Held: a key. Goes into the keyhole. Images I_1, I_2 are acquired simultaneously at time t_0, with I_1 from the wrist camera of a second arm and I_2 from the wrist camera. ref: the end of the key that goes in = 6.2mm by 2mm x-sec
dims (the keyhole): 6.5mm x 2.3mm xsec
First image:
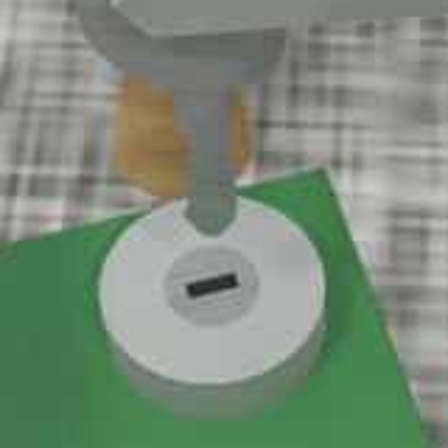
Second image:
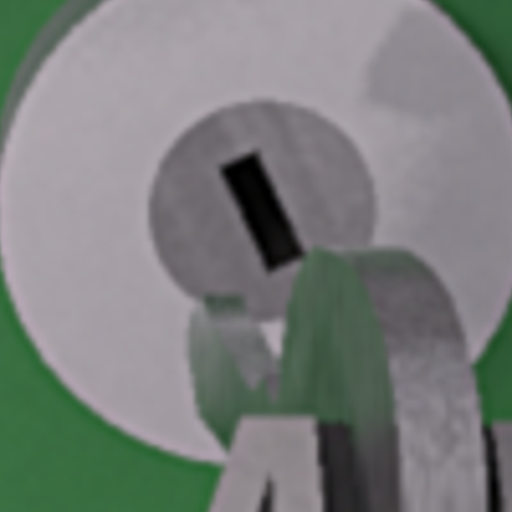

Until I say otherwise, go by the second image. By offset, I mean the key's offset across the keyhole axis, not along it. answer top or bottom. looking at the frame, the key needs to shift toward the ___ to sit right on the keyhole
top
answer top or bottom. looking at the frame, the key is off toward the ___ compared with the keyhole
bottom
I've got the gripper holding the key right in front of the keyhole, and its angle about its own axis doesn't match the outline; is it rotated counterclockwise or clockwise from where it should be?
It's rotated 26° clockwise from where it should be.
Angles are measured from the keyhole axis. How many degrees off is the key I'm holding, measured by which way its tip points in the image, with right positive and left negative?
-7°
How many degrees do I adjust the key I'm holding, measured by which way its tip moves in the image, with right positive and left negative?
7°
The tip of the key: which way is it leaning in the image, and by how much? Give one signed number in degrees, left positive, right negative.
7°
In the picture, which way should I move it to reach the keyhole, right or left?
right
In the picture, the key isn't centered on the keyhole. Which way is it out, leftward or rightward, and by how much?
Leftward, 4 mm
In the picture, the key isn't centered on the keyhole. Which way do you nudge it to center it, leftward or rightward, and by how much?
Rightward, 4 mm
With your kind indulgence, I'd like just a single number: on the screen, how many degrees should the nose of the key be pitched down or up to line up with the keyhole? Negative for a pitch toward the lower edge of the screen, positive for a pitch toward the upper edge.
+3°
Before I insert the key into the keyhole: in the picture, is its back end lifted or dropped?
Lifted
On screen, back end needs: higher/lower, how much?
Lower, 3°
